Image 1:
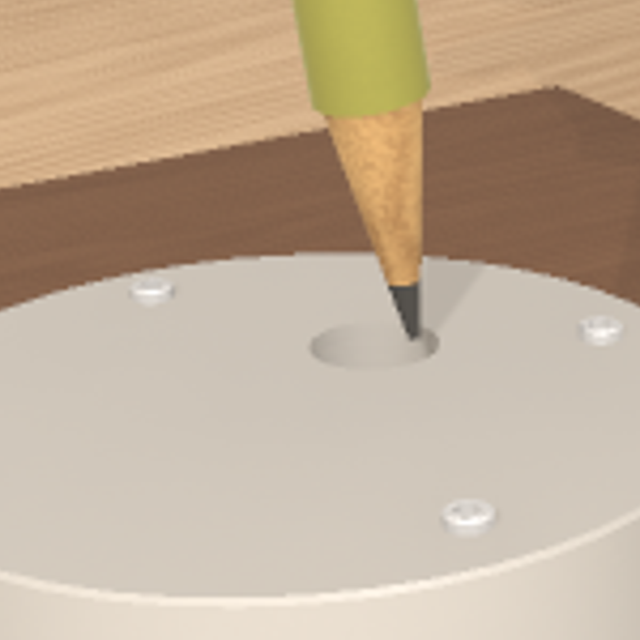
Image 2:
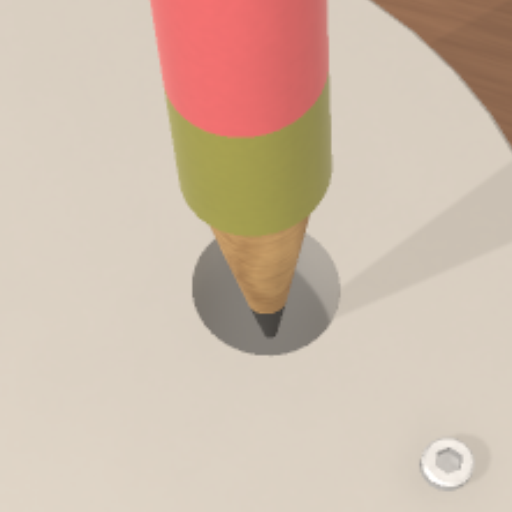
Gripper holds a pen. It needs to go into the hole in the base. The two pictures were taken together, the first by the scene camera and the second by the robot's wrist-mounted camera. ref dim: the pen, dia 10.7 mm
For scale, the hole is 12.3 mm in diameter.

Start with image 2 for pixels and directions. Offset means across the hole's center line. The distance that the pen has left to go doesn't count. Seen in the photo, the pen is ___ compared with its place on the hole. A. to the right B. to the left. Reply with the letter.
A
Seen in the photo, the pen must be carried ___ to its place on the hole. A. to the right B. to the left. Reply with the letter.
B
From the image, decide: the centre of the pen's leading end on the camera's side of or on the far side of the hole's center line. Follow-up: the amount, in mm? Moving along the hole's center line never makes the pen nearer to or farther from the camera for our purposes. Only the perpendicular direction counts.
camera's side, 4.8 mm
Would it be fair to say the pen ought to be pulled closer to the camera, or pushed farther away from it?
pushed
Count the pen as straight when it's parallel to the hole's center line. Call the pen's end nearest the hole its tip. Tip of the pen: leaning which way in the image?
Right
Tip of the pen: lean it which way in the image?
Left
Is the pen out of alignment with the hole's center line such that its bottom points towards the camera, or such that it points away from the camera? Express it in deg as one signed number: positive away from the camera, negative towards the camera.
-1
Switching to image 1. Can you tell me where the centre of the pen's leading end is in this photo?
(414, 337)
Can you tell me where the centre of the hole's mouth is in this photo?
(374, 344)
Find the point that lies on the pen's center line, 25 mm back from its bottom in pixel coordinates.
(369, 82)
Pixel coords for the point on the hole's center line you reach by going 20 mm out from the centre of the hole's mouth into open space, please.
(365, 139)
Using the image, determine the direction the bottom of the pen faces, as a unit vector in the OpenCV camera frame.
[0.12, 0.89, 0.43]
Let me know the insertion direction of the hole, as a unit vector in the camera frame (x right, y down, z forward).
[0.01, 0.93, 0.37]
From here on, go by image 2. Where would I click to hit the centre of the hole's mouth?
(266, 287)
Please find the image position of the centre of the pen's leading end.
(270, 332)
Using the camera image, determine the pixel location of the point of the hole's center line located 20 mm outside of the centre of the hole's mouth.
(289, 163)
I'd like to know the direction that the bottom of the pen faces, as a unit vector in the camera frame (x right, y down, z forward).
[0.12, 0.33, 0.94]
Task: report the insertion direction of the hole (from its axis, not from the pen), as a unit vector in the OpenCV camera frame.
[-0.01, 0.28, 0.96]
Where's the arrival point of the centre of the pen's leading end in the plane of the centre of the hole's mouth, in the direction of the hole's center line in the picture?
(268, 341)
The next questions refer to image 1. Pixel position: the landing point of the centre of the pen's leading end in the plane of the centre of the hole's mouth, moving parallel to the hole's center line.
(414, 355)
